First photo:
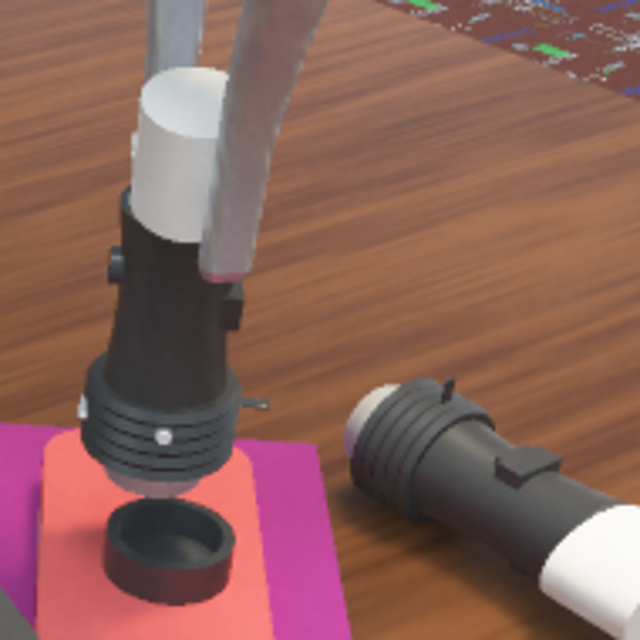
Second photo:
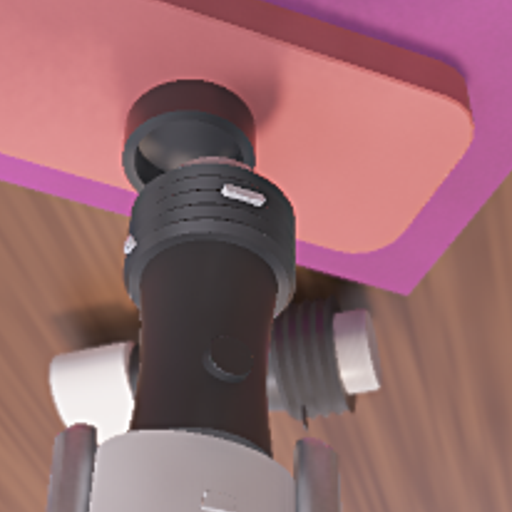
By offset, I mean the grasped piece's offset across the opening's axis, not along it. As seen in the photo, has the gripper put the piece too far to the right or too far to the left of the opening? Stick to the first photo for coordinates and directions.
It has put it too far to the left.
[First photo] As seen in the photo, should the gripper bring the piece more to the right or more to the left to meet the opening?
It should bring it more to the right.
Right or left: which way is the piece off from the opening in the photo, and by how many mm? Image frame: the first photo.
Left, 3.7 mm
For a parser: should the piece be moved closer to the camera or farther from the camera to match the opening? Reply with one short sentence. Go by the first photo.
It should be moved closer to the camera.
